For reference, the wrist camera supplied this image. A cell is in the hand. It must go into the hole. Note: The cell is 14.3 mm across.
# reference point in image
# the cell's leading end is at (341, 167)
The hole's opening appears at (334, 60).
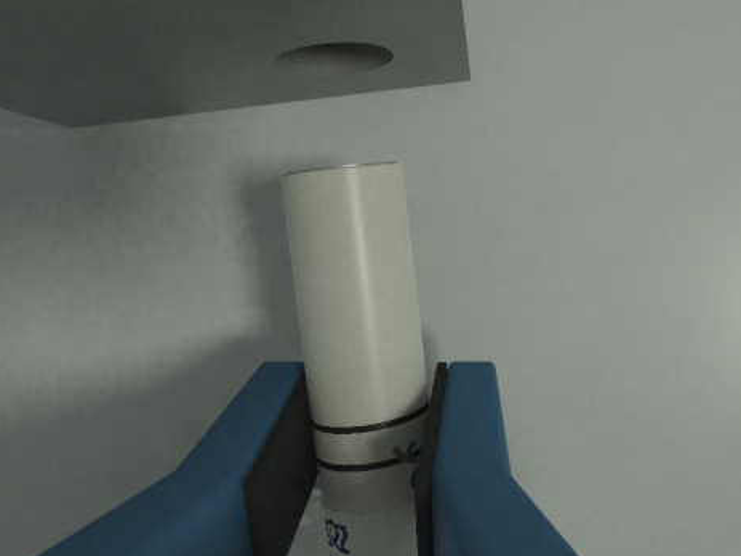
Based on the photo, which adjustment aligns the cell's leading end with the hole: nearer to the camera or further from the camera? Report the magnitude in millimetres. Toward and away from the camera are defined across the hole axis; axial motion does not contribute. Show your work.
Leading end at (341, 167), hole at (334, 60)
Gap along the axis ≈ 14.0 mm
Pushed straight in, it lands at (328, 53)
Its miss has a component of 7.6 px nearer to the camera
Scale that way ≈ 2.29 px/mm
Offset = 7.6 / 2.29 = 3.3 mm
Final answer: 3.3 mm further
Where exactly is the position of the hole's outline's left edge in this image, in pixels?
(273, 64)
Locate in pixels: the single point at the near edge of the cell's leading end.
(341, 165)
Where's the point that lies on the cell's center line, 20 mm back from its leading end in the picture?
(361, 331)
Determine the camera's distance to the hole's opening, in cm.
9.6 cm
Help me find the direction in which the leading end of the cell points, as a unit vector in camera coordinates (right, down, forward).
[-0.11, -0.99, -0.06]
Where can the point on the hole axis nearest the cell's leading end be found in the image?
(347, 170)
